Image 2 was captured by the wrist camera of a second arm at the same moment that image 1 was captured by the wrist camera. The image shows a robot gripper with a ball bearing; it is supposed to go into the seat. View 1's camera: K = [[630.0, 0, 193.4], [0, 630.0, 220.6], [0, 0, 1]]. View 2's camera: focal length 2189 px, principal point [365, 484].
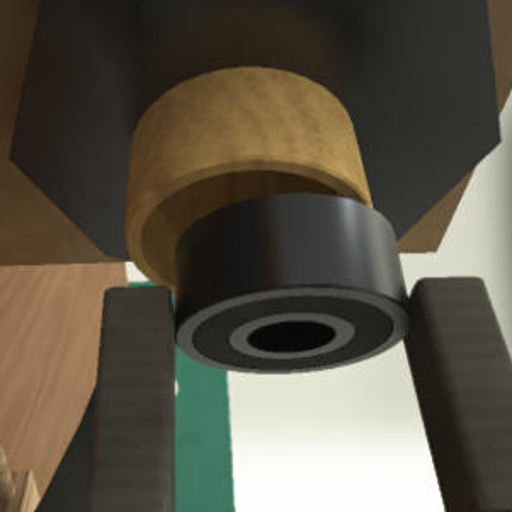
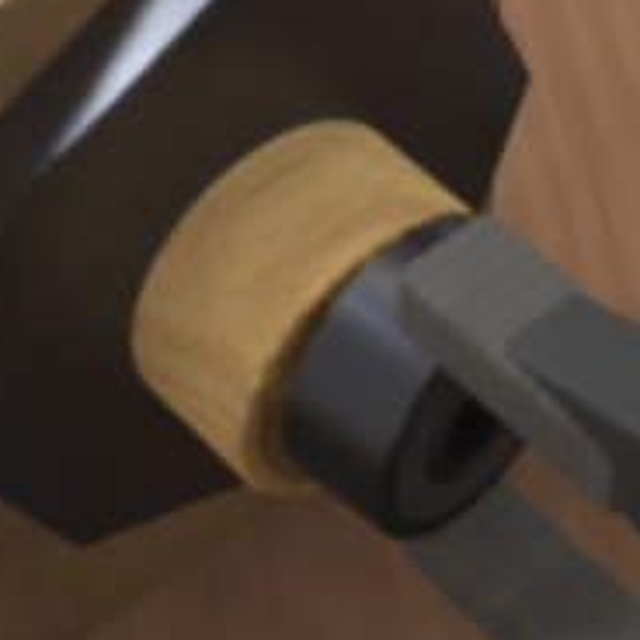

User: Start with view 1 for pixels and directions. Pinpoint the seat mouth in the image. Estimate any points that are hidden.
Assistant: [249, 244]
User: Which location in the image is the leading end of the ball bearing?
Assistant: [282, 254]
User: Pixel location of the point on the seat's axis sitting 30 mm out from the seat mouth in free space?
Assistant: [268, 475]
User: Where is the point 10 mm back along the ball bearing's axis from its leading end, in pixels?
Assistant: [289, 325]
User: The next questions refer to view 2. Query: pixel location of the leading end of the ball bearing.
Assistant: [389, 345]
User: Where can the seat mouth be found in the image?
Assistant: [376, 362]
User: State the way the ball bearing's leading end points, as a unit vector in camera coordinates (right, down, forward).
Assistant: [-0.74, -0.55, 0.39]
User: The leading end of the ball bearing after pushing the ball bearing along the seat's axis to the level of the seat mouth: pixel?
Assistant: [376, 334]
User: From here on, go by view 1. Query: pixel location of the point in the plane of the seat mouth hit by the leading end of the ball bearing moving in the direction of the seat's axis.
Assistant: [281, 243]
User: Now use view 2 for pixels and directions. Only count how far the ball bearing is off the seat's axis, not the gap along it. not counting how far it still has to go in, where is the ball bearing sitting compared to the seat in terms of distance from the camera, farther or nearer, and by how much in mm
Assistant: nearer, 3.9 mm
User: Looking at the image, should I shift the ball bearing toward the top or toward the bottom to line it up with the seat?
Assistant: Shift it toward the bottom of the image.
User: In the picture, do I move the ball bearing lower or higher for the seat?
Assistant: Move it lower in the picture.
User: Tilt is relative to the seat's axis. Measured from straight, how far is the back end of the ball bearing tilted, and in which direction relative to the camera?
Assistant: 3°, away from the camera
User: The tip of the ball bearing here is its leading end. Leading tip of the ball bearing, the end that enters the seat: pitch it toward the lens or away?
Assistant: Away
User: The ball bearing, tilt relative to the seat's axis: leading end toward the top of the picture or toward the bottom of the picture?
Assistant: down
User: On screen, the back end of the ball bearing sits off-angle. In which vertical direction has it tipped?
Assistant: Up
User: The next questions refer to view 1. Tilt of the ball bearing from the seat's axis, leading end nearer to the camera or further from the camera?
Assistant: nearer
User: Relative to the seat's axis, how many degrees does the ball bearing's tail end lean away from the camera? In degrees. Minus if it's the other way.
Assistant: 6
